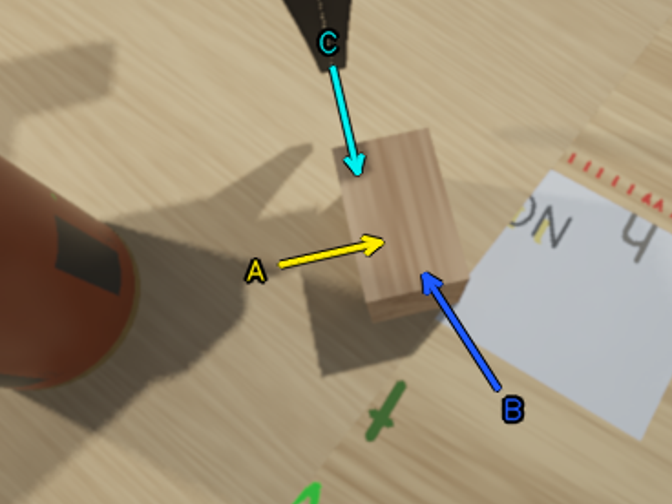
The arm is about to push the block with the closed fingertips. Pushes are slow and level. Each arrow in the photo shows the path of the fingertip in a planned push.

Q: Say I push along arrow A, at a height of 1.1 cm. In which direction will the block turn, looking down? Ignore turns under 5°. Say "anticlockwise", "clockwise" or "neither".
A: neither
